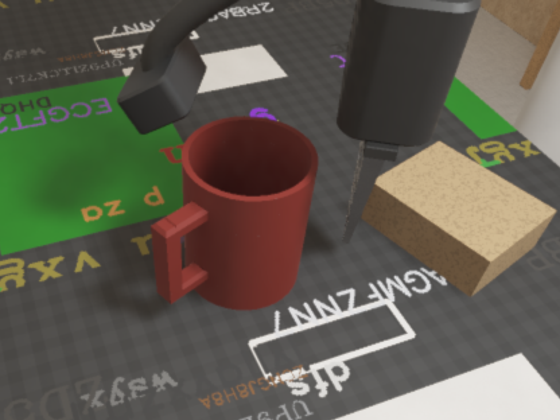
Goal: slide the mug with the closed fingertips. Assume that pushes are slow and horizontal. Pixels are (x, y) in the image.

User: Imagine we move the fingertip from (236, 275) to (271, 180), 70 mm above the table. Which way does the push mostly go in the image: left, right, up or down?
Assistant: up

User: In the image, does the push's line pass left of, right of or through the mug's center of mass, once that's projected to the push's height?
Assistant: Right of it

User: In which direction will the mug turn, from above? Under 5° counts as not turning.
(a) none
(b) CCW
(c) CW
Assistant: b
